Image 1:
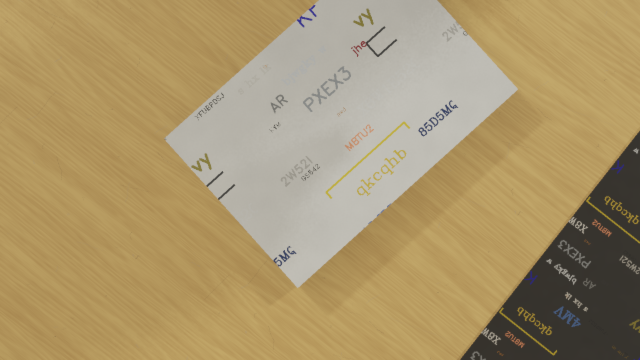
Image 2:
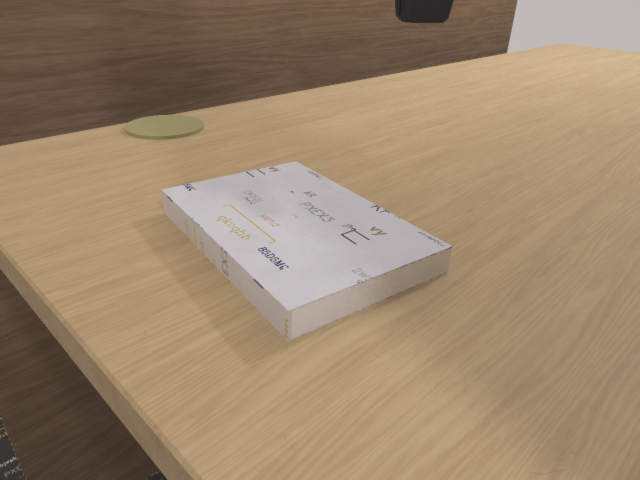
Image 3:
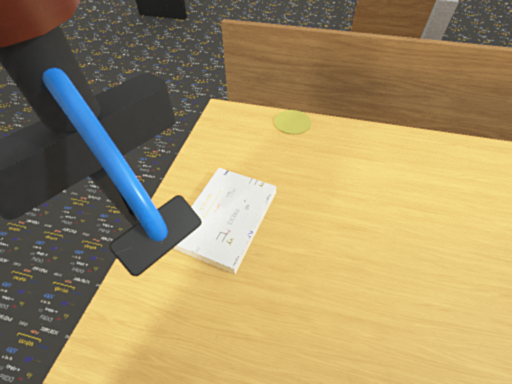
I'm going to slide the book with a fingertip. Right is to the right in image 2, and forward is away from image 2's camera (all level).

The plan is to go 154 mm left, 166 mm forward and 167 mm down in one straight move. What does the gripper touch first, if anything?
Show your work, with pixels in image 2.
Path of the gripper's tip: (420, 21) to (158, 226)
Height above the table: 157 mm to -9 mm
After 232 mm, a finger hits the book at (190, 209).
Answer: The book
